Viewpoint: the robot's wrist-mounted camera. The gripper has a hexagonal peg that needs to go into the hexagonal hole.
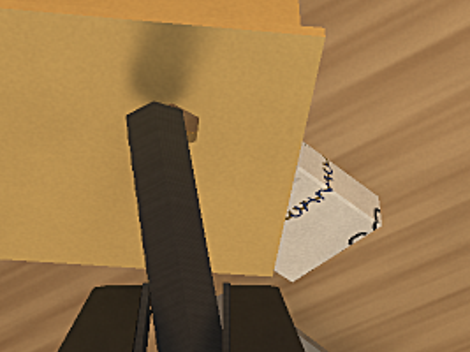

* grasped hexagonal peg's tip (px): [154, 123]
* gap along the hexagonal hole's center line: 5.1 mm
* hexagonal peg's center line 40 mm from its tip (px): [186, 323]
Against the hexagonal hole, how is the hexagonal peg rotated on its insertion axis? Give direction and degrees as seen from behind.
Anticlockwise 6°
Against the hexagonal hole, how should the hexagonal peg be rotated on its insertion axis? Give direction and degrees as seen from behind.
Clockwise 6°
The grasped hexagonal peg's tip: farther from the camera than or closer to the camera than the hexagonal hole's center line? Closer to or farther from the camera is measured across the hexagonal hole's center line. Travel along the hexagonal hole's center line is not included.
closer
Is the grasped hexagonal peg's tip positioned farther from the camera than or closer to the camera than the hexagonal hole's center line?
closer
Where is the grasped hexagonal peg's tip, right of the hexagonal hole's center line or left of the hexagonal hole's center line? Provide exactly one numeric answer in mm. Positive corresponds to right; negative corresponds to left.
-2.5
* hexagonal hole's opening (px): [169, 127]
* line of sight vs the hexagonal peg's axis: 47 degrees
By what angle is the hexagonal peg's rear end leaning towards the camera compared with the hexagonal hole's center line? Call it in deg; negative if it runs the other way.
-4
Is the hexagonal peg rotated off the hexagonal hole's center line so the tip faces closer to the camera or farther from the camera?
closer
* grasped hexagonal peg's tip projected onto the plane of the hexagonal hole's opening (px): [155, 102]
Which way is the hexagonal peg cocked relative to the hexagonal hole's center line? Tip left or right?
left
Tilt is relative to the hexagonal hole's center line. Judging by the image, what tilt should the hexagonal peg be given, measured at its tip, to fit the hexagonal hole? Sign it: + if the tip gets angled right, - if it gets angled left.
9°
